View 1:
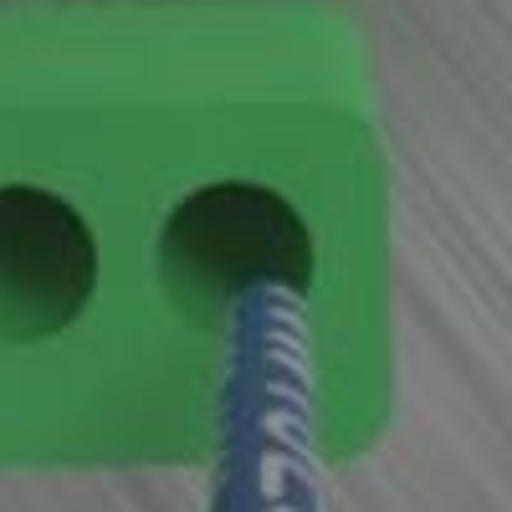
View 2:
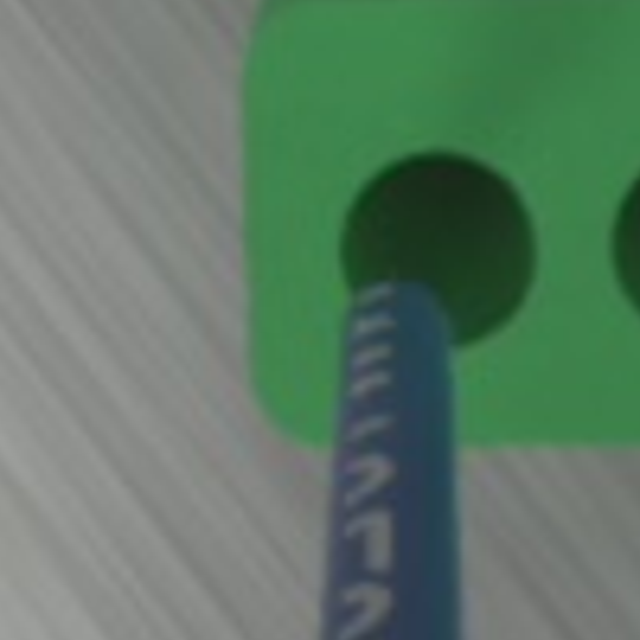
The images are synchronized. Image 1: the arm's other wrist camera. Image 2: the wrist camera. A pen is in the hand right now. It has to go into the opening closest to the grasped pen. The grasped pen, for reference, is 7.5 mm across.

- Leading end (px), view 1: [268, 281]
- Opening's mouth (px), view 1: [234, 259]
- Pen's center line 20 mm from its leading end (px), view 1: [266, 367]
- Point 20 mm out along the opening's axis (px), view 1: [229, 340]
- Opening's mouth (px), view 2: [438, 250]
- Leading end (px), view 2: [395, 274]
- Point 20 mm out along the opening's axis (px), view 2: [442, 359]
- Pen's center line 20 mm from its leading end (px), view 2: [394, 390]
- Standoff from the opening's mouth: 5 mm
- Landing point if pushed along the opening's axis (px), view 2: [396, 248]
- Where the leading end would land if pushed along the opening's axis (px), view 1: [268, 261]
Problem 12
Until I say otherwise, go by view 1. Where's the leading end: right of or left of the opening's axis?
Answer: Right
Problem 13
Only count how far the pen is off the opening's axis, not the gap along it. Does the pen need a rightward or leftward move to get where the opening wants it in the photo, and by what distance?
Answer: Leftward, 3 mm
